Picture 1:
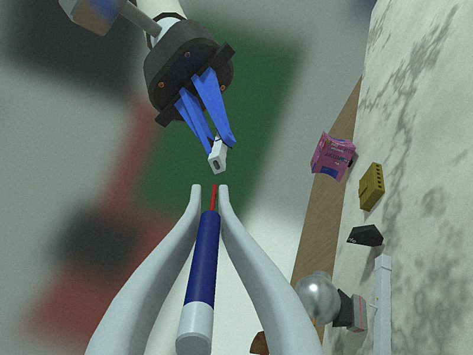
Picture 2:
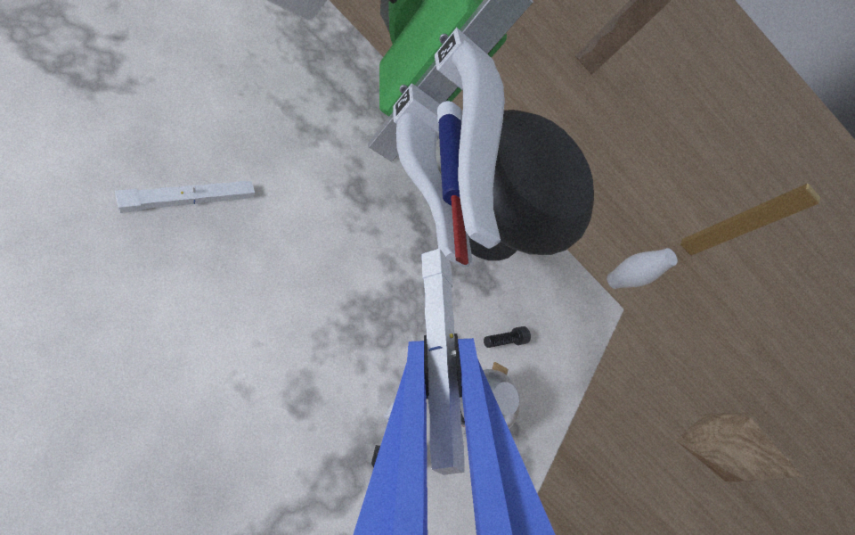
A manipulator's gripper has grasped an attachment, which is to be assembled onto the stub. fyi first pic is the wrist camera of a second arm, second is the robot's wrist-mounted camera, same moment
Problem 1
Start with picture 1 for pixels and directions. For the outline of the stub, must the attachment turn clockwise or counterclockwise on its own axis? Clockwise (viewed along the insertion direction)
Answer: Counterclockwise

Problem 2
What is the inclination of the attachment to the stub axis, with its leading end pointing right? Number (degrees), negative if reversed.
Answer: -1

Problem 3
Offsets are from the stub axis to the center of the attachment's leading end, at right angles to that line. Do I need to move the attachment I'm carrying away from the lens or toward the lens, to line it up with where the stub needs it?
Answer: I need to move it away from the lens.

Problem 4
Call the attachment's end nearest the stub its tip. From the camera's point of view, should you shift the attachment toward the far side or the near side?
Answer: The far side

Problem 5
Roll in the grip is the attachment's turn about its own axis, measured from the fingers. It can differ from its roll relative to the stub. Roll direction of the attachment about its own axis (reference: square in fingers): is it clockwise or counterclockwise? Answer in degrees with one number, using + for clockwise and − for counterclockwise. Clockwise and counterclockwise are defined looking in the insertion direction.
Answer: -22

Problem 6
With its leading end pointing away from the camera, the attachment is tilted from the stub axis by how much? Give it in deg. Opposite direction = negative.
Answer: -2

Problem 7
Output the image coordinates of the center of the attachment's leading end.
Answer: x=216, y=165

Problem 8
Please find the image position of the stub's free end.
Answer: x=214, y=188

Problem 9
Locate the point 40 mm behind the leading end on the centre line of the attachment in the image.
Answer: x=221, y=144

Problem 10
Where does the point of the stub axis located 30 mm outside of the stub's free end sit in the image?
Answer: x=217, y=166

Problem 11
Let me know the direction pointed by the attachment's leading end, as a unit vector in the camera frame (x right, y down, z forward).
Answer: [-0.01, 0.40, -0.92]

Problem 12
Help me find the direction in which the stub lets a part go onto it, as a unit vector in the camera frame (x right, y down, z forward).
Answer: [0.01, 0.44, -0.90]

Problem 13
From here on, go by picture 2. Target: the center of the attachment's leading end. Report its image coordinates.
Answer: x=436, y=258

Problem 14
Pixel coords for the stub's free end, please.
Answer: x=462, y=261

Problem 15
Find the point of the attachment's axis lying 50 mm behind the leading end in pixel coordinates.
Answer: x=444, y=402

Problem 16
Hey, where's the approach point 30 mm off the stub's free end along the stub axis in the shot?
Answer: x=468, y=333

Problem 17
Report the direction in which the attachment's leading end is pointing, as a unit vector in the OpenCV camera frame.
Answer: [-0.03, -0.82, 0.57]

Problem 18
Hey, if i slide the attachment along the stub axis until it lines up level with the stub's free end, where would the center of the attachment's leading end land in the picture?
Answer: x=436, y=247

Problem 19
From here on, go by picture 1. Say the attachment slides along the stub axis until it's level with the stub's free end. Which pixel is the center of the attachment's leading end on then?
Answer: x=216, y=168

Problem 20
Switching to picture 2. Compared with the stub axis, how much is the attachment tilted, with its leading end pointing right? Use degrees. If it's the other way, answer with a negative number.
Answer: -1
